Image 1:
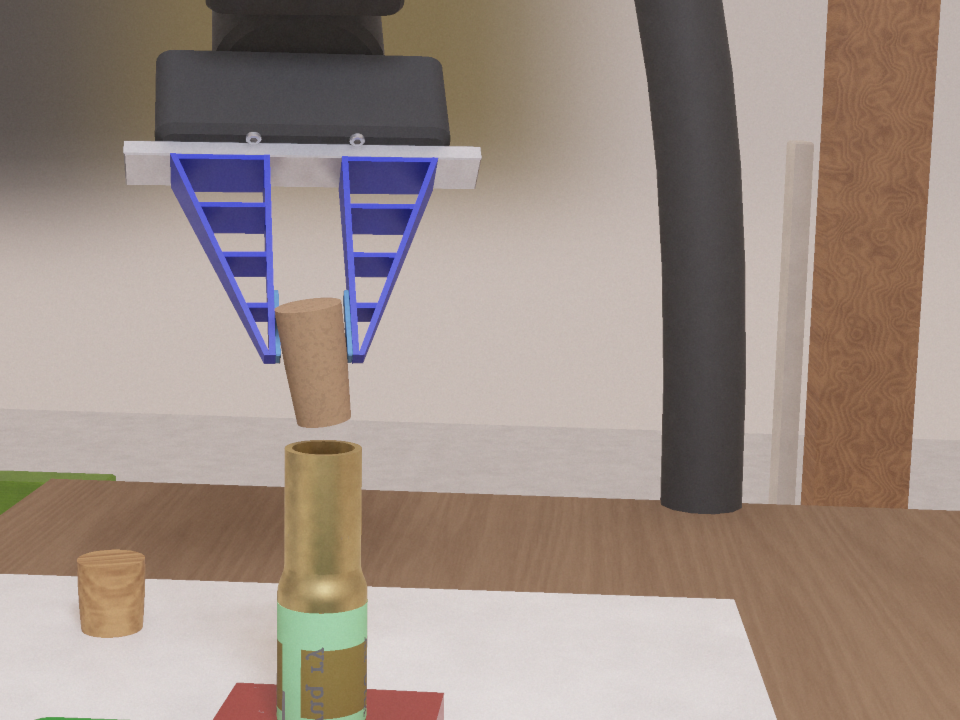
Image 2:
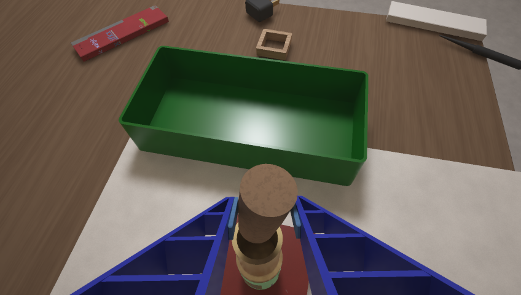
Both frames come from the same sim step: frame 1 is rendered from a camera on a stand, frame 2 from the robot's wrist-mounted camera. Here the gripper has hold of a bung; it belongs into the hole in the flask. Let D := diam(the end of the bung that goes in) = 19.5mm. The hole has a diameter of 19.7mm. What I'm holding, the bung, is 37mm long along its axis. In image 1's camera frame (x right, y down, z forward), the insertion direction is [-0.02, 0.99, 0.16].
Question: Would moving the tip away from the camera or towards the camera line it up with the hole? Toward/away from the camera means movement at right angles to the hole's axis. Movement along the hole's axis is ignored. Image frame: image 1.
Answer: Away
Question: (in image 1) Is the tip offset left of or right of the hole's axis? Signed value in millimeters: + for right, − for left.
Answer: +0.2
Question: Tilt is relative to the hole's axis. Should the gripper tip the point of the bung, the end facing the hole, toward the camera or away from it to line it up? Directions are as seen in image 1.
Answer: Toward the camera
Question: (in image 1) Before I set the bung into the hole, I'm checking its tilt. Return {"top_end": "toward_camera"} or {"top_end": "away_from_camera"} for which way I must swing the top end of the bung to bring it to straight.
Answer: {"top_end": "away_from_camera"}
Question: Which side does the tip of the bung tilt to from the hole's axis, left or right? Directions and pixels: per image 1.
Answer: Right
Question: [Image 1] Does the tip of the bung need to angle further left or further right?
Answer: Further left
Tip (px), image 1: (324, 420)
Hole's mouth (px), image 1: (323, 447)
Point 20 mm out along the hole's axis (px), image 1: (323, 385)
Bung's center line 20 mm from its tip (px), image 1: (315, 358)
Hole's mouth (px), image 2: (257, 237)
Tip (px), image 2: (256, 224)
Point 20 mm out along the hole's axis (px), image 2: (255, 225)
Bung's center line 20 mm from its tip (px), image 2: (262, 207)
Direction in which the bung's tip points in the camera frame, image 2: [-0.13, 0.56, 0.82]
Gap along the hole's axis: 9.6 mm
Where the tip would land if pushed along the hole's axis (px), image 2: (257, 230)
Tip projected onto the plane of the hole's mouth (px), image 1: (323, 450)
